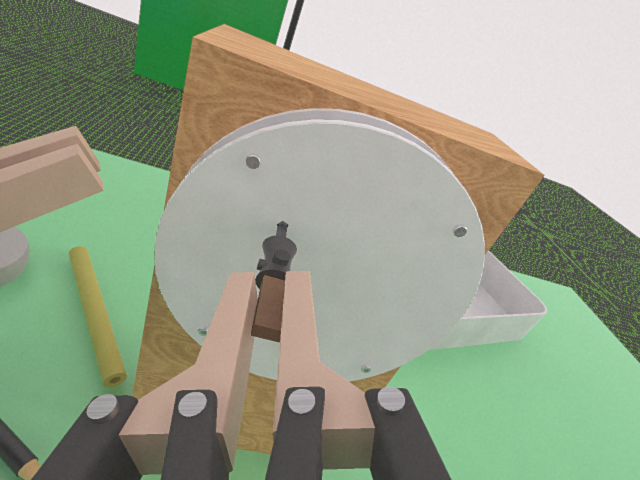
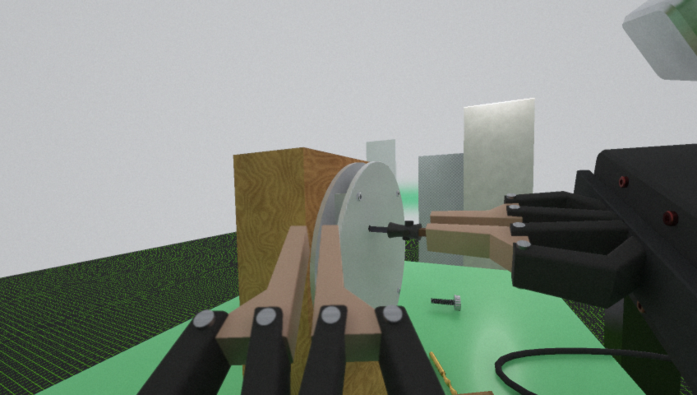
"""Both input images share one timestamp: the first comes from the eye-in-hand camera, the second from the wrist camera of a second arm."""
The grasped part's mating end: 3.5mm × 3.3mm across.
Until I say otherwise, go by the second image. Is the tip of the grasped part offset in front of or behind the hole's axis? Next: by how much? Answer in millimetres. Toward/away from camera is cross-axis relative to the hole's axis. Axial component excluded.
0.0 mm
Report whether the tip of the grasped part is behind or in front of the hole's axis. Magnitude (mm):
0.0 mm
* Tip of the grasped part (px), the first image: (282, 226)
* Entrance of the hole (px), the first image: (282, 226)
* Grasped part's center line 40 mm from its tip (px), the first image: (271, 307)
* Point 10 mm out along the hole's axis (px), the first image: (280, 242)
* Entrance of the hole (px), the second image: (369, 228)
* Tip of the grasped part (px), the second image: (369, 228)
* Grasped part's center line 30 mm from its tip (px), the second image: (419, 231)
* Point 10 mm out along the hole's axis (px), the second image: (385, 229)
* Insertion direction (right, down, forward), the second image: [-0.89, -0.01, 0.45]
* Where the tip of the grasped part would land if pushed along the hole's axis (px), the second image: (369, 228)
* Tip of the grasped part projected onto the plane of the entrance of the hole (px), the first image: (282, 226)
